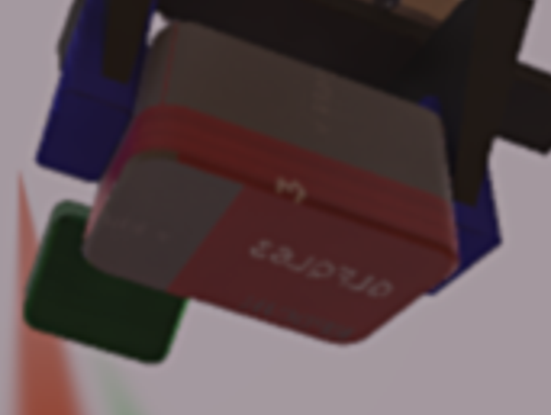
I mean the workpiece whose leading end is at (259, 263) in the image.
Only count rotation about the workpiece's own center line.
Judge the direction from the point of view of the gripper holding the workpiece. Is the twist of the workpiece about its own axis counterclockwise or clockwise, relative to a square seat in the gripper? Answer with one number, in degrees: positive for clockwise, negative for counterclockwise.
0
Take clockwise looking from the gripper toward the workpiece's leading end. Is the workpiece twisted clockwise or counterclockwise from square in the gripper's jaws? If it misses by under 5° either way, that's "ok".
ok
